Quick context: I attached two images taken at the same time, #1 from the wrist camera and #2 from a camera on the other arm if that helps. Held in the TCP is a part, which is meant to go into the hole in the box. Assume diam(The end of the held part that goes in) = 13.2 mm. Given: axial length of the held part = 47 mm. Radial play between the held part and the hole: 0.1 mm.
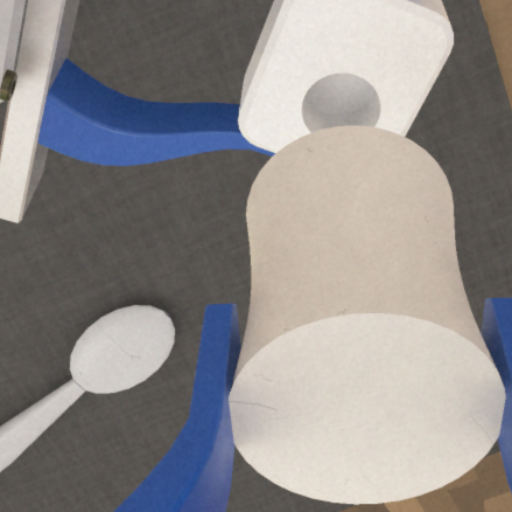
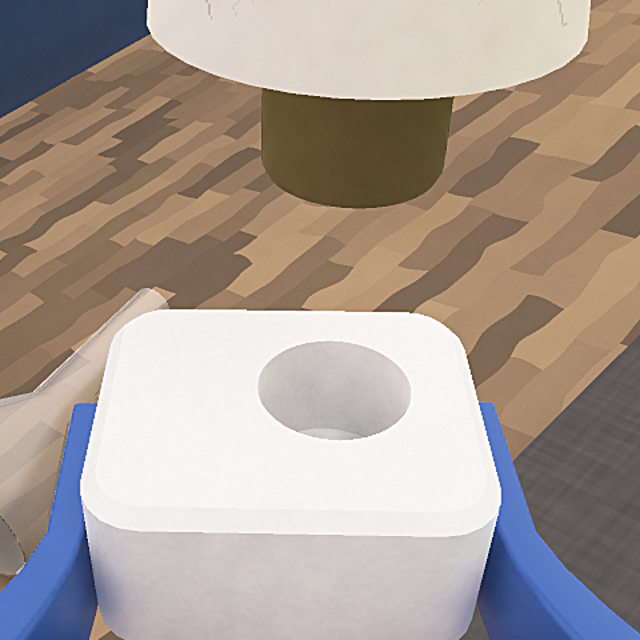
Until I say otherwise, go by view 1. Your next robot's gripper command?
It's lined up and straight, so push it straight in.
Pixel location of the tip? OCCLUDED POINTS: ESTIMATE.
(346, 175)
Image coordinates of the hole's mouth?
(341, 109)
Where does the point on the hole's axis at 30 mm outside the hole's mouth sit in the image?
(348, 208)
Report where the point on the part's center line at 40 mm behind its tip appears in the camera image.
(361, 367)
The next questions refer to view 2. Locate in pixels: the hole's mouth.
(334, 387)
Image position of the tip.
(351, 166)
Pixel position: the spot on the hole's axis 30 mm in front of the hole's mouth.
(360, 46)
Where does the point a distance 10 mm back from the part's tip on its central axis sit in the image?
(361, 29)
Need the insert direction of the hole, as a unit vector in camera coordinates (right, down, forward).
[0.00, 0.78, 0.62]
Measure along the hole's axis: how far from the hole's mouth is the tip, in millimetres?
21 mm
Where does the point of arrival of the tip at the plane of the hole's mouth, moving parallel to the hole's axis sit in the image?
(334, 387)
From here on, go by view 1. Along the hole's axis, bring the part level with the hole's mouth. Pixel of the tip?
(341, 109)
